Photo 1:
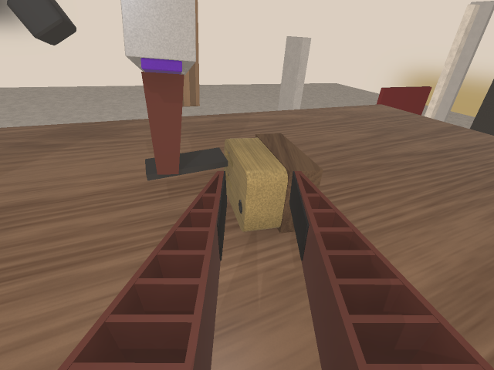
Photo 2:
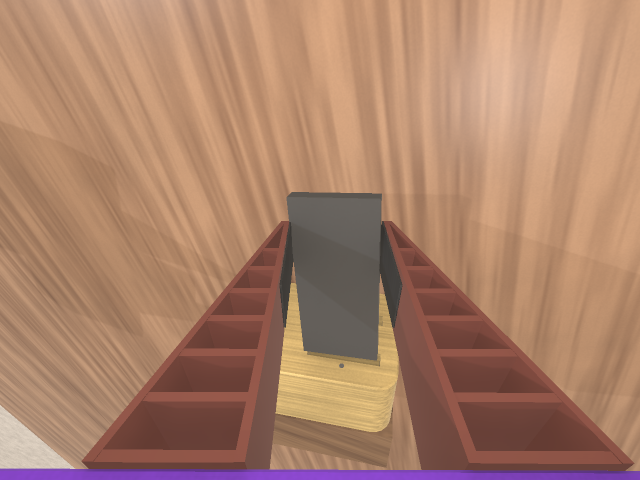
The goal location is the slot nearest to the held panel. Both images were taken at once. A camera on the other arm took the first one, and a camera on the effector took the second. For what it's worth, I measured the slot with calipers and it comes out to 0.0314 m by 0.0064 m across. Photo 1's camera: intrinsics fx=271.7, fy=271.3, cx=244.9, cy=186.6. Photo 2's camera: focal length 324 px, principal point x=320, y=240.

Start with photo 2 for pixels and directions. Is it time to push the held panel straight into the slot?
Not yet. Tilt the held panel's rear end 3° right and 6° towards the camera, pivoting on its tip. Shift the held panel 1.3 mm right and 2.8 mm away from the camera. Then guide it straight in.
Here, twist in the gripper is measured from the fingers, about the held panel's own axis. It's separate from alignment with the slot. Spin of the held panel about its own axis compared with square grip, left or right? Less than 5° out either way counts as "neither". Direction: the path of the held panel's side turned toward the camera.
Left
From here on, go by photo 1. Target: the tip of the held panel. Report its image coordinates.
x=223, y=156
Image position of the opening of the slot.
x=229, y=158
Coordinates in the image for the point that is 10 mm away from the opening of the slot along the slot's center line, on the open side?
x=218, y=159
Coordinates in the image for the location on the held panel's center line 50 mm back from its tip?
x=167, y=165
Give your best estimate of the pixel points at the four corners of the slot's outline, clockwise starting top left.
x=225, y=149, x=233, y=162, x=232, y=169, x=225, y=155
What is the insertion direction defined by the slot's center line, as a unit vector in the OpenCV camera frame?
[0.96, -0.08, 0.26]
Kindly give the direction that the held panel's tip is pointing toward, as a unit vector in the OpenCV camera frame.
[0.94, -0.19, 0.26]
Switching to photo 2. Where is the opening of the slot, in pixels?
x=343, y=354
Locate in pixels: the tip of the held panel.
x=340, y=351
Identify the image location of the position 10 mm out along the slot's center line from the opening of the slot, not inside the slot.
x=344, y=338
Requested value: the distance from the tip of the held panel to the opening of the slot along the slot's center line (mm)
5.5 mm
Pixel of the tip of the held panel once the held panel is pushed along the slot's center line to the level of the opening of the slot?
x=340, y=359
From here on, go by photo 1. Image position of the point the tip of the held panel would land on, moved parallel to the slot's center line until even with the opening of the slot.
x=229, y=156
